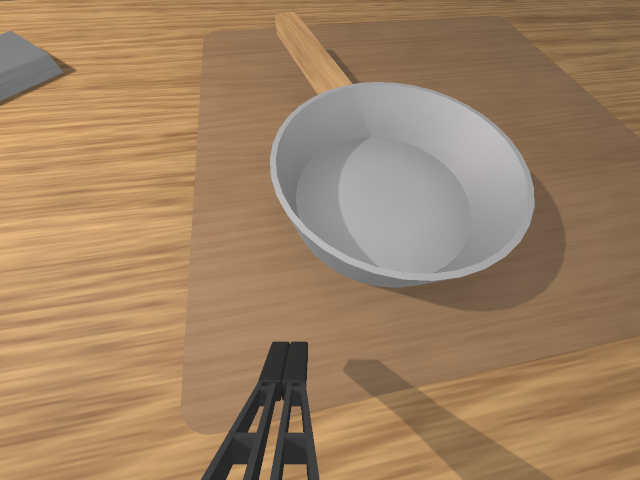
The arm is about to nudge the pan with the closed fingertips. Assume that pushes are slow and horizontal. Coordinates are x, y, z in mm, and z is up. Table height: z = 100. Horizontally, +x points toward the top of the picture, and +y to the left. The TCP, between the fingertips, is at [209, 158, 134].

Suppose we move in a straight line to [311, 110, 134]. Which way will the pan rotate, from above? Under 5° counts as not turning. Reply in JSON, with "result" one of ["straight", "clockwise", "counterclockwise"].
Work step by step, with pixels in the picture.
The push goes from [290, 349] to [376, 173].
In the picture, it goes mostly up.
The center of mass is at [379, 177]. Projected to the push's height, it's at [386, 157].
The push's line passes through the center of mass.
Pushing up, through the center of mass, slides it with almost no turn.
Answer: {"result": "straight"}
